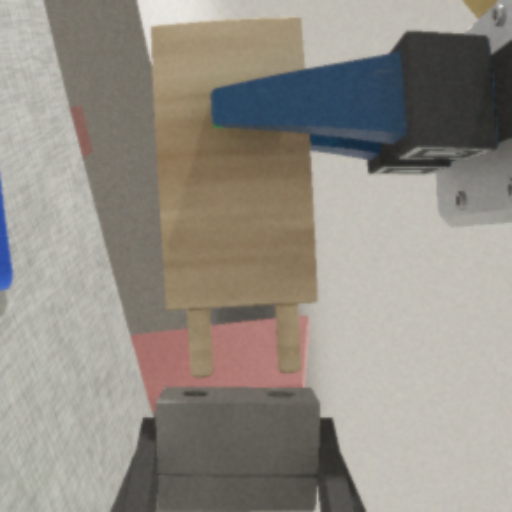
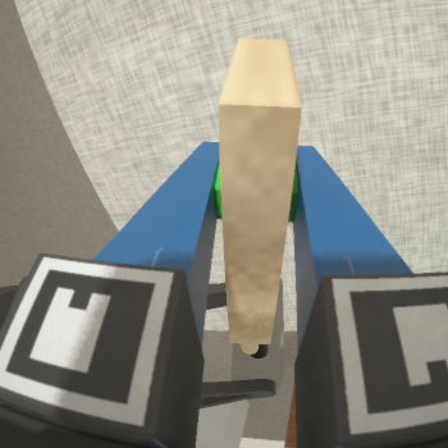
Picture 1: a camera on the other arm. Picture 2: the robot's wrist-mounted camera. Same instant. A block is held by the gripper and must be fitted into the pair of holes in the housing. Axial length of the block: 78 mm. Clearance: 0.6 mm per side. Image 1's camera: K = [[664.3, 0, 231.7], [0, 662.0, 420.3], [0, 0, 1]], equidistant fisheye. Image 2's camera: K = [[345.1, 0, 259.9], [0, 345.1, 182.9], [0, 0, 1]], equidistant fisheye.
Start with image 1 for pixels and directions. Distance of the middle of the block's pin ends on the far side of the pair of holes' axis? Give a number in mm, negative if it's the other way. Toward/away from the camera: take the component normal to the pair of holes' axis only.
-3
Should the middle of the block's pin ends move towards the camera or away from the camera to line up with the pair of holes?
away
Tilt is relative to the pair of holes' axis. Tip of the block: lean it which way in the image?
Left
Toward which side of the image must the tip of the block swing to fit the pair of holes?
Left
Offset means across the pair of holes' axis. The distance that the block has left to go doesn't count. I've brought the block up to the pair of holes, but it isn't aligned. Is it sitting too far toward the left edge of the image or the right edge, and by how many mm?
The right edge, 2 mm
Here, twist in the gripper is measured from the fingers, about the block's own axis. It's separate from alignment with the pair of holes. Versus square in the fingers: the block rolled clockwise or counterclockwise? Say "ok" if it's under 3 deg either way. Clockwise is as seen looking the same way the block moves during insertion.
ok
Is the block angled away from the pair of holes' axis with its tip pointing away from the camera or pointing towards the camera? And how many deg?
0 deg
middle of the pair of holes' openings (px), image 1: (238, 393)
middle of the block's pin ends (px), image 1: (246, 374)
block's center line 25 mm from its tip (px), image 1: (239, 260)
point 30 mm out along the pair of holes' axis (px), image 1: (238, 260)
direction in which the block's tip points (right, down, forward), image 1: [0.06, 0.97, 0.25]
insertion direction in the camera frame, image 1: [0.00, 0.97, 0.25]
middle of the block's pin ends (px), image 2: (251, 320)
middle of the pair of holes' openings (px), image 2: (258, 322)
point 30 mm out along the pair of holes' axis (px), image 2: (263, 271)
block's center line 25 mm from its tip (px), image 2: (253, 272)
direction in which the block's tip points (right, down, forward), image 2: [-0.04, 0.79, 0.61]
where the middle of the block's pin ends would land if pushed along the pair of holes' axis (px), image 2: (250, 326)
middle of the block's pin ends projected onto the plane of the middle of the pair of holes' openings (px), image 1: (245, 396)
